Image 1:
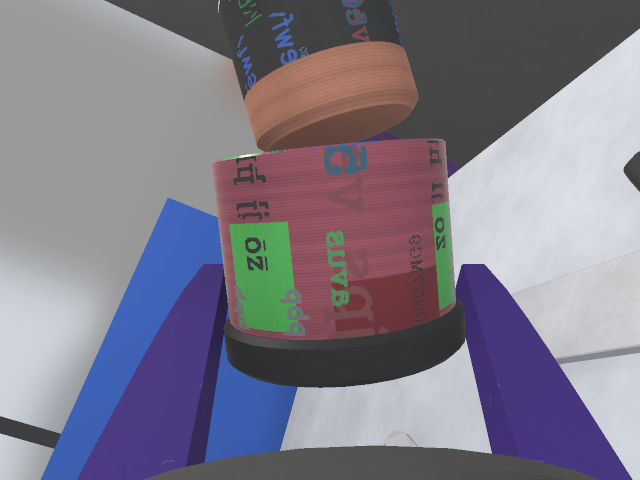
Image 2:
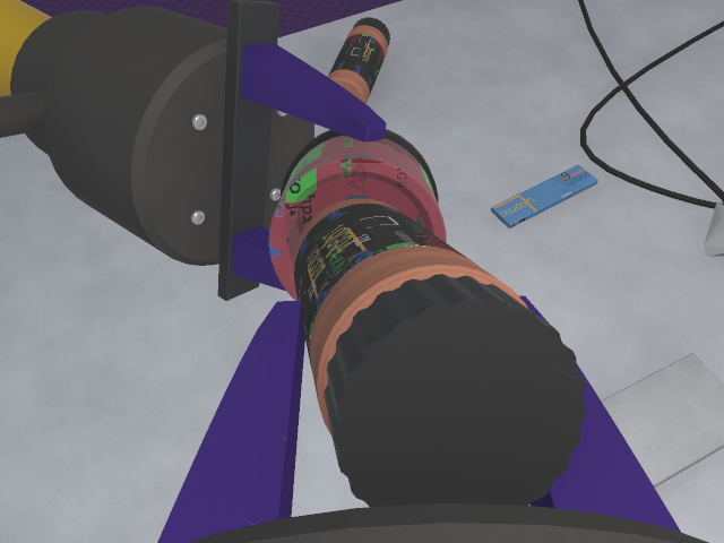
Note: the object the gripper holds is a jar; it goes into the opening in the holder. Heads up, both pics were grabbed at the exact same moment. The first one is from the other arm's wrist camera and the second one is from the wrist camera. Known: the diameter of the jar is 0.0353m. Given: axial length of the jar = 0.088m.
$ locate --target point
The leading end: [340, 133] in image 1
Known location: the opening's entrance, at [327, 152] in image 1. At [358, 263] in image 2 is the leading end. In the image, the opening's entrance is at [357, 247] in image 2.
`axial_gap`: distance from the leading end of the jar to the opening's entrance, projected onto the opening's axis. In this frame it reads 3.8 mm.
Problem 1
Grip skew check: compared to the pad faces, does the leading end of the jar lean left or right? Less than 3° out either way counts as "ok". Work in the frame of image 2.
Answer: Left
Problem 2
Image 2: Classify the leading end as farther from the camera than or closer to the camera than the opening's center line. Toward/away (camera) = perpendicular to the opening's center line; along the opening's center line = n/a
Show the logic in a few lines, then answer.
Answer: Image 2: leading end at [358, 263], opening at [357, 247]
Image 1: leading end at [340, 133], opening at [327, 152]
Let g be the gap along the axis, d the offset away from image 2's camera, and s the offset to the right in image 2
s ≈ 0.3 mm
In image 2 it looks 4.3 mm out along the axis: 0.37 g + 0.93 d = 4.3
In image 1 it looks 3.7 mm out along the axis: 1.0 g - 0.01 d - 0.05 s = 3.7
Solving: g = 3.7 mm, d = 3.1 mm
Answer: Farther
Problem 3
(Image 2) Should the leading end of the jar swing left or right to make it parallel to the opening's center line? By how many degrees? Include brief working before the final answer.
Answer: Leading end at [358, 263]
50 mm back along its center line: [398, 325]
If it were straight, that would be at [354, 365]
The difference has a component of 42.3 px right
At about 5.26 px/mm, that's 42.3 / 5.26 = 8.0 mm
Its rear end leans asin(8.0 / 50) = 9° that way, so its leading end points left
Answer: 9° right
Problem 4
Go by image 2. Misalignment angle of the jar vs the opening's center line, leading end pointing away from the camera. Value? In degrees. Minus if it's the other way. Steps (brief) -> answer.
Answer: Leading end at [358, 263]
50 mm back along its center line: [398, 325]
If it were straight, that would be at [354, 365]
The difference has a component of 37.8 px closer to the camera
At about 4.55 px/mm, that's 37.8 / 4.55 = 8.3 mm
Its rear end leans asin(8.3 / 50) = 10° that way, so its leading end points farther from the camera
Answer: 10
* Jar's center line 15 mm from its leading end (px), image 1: [320, 65]
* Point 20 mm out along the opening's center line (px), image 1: [318, 54]
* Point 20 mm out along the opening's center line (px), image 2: [356, 277]
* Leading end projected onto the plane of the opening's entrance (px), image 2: [358, 257]
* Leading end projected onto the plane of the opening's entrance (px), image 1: [341, 151]
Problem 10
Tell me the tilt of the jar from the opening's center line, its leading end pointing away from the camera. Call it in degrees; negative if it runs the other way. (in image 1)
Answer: -8
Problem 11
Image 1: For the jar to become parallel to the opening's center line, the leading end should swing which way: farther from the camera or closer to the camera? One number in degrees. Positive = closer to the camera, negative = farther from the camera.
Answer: -8
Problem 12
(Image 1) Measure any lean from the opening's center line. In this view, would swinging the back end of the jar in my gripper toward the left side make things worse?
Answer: Yes
